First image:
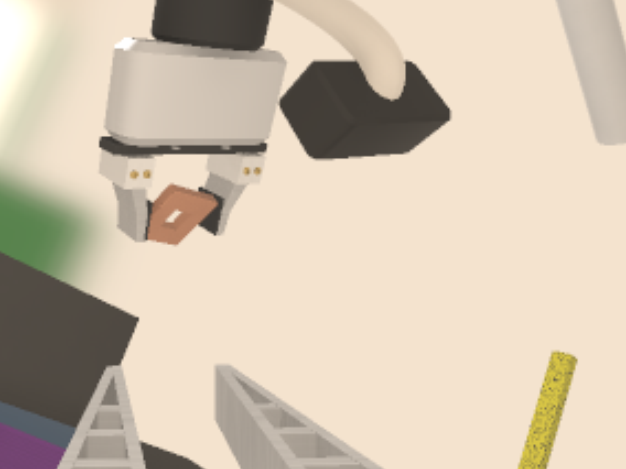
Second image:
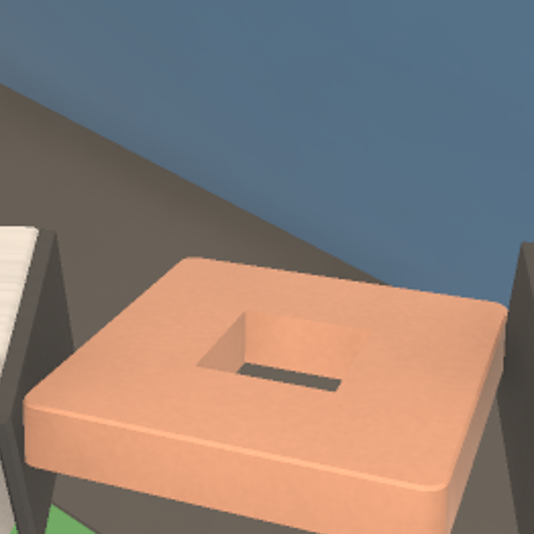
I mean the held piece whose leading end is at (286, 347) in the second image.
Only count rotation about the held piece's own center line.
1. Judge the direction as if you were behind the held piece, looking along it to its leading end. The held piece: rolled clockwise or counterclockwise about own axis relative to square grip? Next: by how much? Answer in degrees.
18° counterclockwise
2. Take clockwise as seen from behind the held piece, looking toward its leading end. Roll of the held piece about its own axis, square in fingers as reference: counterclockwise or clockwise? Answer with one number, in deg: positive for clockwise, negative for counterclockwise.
-18
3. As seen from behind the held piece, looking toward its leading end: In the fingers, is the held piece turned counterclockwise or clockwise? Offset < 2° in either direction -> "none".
counterclockwise
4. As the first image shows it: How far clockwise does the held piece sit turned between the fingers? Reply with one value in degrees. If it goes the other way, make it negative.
18
